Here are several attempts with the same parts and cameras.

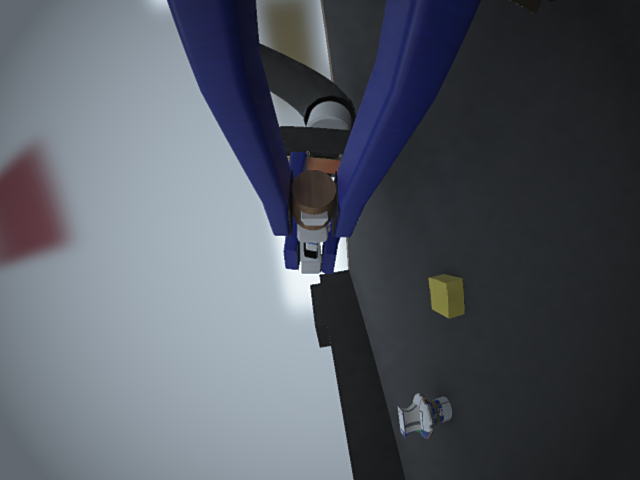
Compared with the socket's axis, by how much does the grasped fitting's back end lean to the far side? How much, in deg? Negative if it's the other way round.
0.1

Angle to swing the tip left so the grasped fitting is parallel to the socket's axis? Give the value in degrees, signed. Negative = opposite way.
0.0

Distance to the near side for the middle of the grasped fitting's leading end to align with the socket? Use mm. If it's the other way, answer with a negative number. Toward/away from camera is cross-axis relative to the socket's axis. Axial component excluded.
0
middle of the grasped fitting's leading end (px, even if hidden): (311, 242)
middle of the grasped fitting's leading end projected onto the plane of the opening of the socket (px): (311, 248)

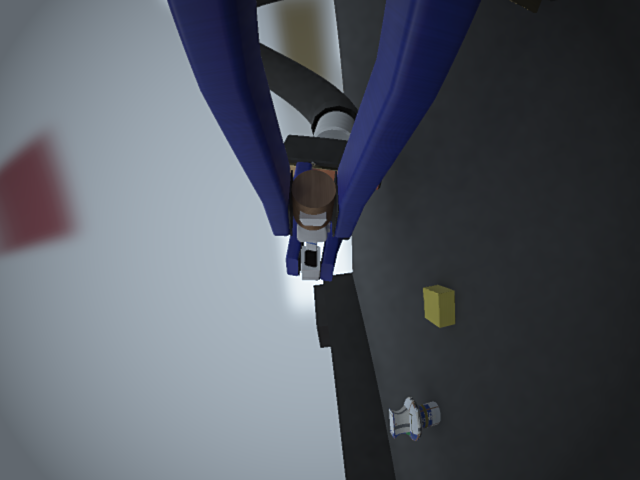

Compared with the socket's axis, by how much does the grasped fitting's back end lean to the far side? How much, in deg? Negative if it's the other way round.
0.0

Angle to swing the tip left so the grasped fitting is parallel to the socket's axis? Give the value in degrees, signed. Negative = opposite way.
0.0

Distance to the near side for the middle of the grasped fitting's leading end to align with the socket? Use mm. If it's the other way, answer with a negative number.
0
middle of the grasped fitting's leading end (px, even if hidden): (311, 242)
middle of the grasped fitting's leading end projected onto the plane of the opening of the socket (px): (310, 257)

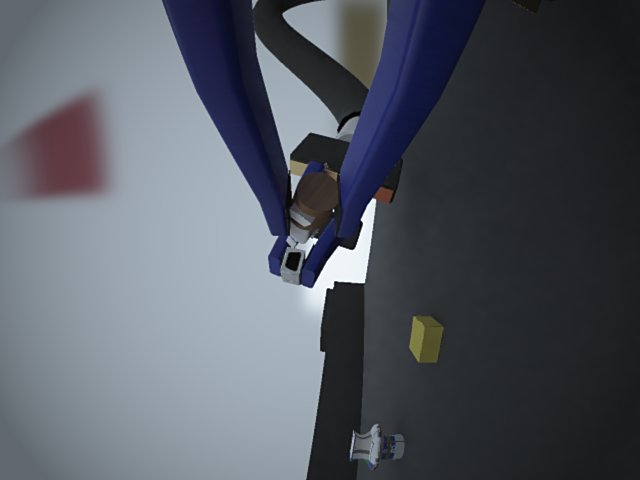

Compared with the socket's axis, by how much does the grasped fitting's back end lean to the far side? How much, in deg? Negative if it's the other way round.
-4.9

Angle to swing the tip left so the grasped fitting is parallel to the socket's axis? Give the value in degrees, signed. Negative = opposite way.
-13.7

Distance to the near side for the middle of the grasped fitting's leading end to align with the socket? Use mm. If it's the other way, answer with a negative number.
7
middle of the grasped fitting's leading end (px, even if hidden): (294, 238)
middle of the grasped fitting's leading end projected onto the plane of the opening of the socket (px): (295, 251)

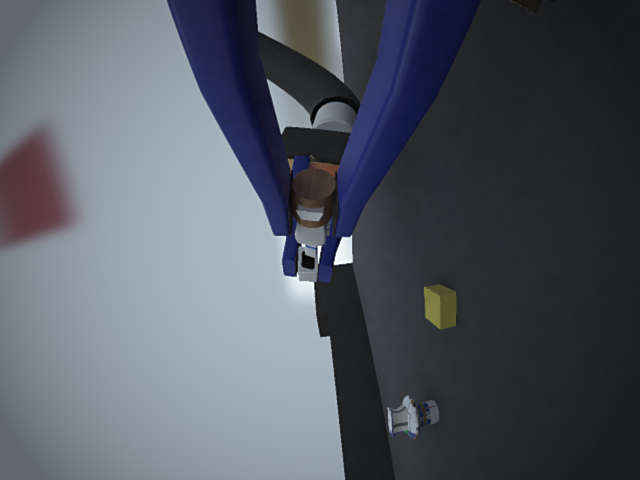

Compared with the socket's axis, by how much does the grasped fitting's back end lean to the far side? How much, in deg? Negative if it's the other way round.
11.4

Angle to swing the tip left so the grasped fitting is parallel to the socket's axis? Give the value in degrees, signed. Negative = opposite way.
0.4

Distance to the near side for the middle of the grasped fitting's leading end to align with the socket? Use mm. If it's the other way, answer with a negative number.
0
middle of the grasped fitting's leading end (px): (311, 249)
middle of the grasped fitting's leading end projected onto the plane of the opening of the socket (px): (311, 259)

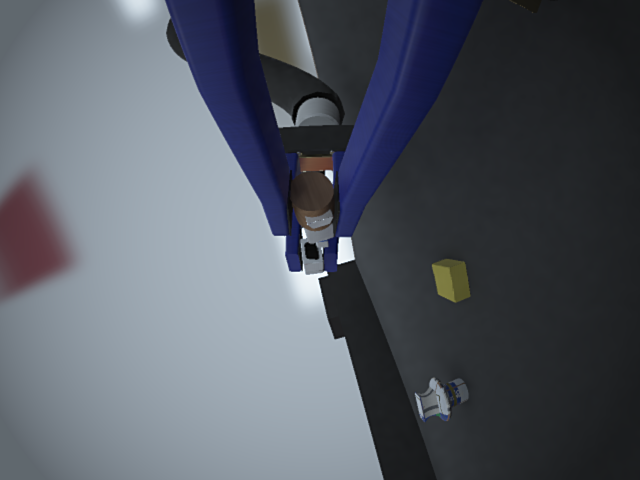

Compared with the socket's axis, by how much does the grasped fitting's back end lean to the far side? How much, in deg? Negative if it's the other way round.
-1.4

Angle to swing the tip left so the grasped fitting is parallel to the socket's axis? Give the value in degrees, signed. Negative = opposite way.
4.1

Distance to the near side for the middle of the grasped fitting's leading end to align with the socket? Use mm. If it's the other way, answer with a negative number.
1
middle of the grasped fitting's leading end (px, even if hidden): (320, 239)
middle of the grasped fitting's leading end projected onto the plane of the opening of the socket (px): (321, 247)

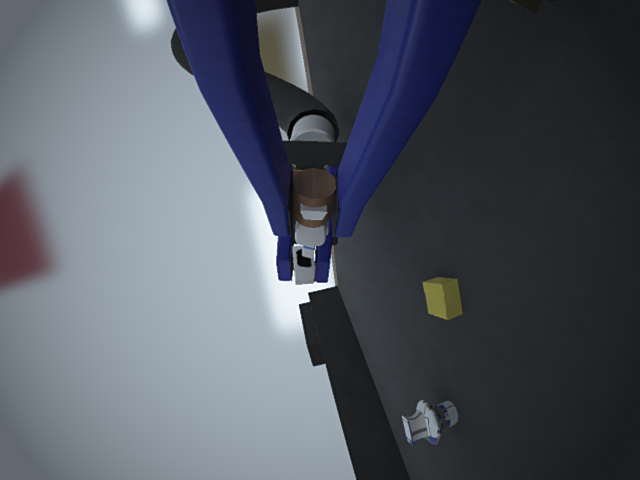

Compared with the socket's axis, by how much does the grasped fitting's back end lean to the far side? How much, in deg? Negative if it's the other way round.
5.3

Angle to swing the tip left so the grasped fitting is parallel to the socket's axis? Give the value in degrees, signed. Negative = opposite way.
-1.3

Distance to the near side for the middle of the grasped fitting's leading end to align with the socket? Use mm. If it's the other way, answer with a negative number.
1
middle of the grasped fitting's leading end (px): (308, 250)
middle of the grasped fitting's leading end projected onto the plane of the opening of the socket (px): (307, 256)

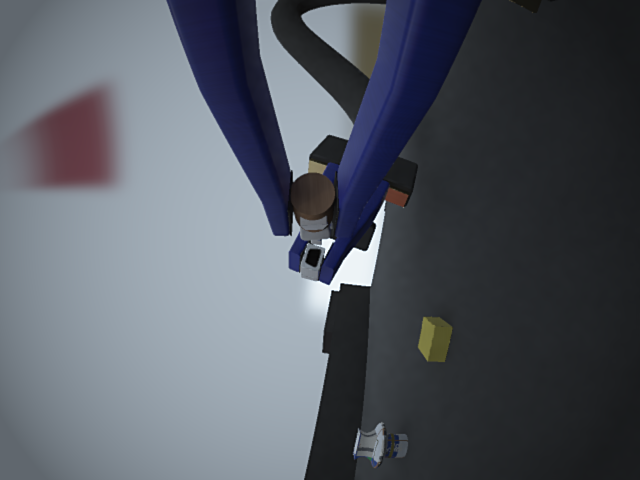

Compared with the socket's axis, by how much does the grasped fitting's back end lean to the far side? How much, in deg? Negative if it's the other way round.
-7.8

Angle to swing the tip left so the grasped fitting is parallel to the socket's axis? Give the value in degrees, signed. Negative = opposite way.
3.6

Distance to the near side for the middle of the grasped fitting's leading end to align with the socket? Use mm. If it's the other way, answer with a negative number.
4
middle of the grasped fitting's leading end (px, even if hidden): (316, 236)
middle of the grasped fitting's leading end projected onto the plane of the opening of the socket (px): (315, 252)
